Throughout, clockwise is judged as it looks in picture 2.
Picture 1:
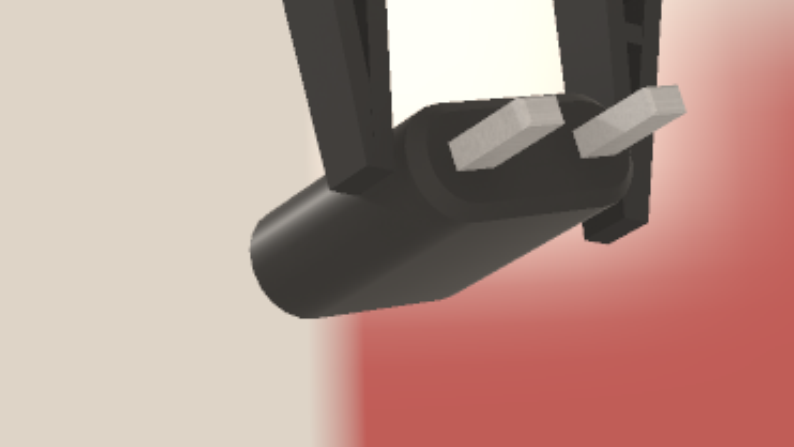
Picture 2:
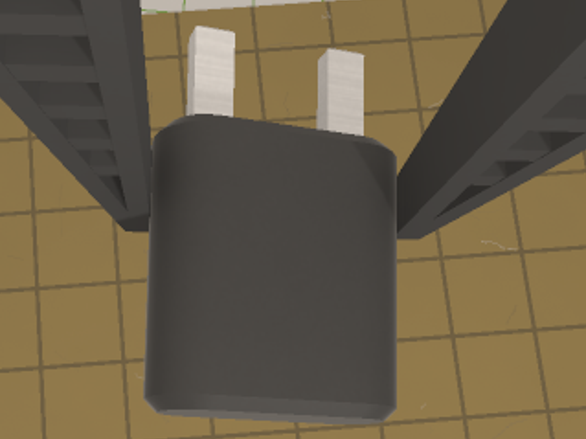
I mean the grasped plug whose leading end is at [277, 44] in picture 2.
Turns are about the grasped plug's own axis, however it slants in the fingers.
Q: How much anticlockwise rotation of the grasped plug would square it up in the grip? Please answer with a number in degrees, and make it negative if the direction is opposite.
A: 15

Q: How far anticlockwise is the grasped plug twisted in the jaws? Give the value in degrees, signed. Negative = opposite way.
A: -15
